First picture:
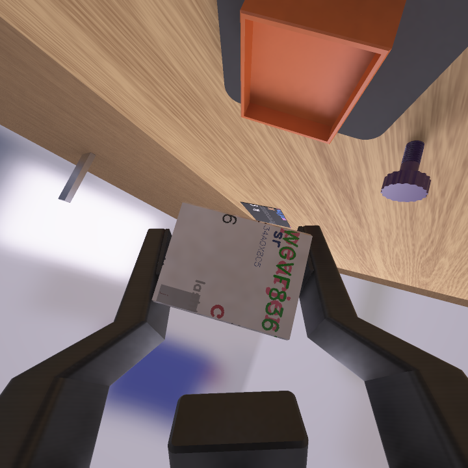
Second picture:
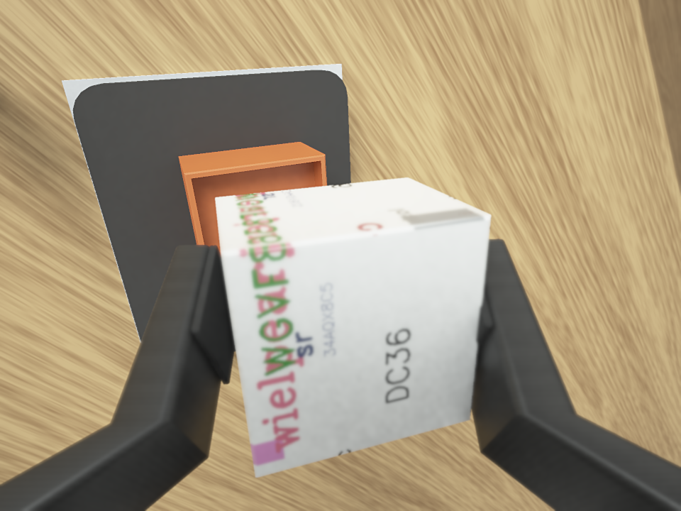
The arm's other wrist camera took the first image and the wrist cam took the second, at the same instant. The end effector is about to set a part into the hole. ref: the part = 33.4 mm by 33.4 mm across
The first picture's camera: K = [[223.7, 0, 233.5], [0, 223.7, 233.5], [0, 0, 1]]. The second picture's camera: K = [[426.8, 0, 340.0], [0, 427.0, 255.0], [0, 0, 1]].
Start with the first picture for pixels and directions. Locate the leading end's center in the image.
[244, 228]
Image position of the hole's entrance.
[294, 93]
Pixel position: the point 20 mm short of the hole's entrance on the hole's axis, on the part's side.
[275, 145]
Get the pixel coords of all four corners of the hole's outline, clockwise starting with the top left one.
[245, 18], [381, 54], [327, 141], [243, 116]
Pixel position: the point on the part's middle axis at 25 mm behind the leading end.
[224, 306]
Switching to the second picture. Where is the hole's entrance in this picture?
[267, 230]
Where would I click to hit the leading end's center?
[321, 275]
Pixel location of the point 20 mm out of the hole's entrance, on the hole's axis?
[286, 256]
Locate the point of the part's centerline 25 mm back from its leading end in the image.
[368, 350]
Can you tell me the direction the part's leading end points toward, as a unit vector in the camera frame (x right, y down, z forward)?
[-0.29, -0.35, 0.89]
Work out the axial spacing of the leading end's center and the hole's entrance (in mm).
46.7 mm
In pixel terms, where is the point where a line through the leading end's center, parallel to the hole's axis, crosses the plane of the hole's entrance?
[264, 205]
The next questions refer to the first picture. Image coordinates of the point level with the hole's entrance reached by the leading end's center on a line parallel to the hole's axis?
[289, 110]
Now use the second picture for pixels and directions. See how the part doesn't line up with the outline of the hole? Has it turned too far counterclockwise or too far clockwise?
clockwise
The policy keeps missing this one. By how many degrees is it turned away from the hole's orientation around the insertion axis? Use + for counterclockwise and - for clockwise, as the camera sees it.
-2°
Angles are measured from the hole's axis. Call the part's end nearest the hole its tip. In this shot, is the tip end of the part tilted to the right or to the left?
It's tilted to the right.
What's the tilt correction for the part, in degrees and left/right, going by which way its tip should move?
6° left
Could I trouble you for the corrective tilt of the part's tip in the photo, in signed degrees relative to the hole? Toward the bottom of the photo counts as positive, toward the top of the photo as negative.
-2°
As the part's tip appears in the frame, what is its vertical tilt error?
Tip tilted down
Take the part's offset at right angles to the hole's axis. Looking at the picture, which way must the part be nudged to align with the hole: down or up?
Down
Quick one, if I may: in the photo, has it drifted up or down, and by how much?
Up, 7.4 mm
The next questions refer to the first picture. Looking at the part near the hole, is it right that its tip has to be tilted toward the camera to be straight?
No
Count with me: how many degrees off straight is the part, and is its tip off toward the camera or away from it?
2 degrees, toward the camera.
